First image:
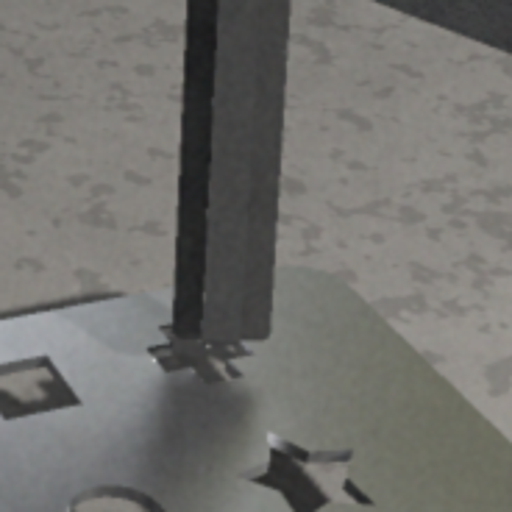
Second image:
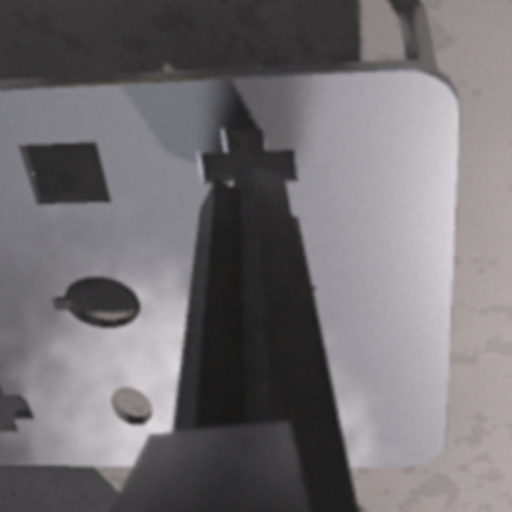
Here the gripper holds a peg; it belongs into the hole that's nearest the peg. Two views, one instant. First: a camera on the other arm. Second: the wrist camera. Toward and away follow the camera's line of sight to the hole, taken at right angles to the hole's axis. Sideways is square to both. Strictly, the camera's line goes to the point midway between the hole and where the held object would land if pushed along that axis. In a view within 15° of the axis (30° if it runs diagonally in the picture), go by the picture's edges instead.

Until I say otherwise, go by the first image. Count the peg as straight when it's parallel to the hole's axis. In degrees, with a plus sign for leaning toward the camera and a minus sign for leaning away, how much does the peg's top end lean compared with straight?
-23.4°
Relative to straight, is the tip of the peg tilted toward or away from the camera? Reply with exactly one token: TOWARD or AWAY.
TOWARD
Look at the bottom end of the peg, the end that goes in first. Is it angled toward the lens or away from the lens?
toward
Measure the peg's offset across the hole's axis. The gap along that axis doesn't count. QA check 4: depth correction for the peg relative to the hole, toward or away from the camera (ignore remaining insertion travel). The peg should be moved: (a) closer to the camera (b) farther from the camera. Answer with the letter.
b
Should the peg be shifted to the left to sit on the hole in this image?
Yes
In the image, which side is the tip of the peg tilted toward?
Right
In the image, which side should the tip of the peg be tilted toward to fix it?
Left
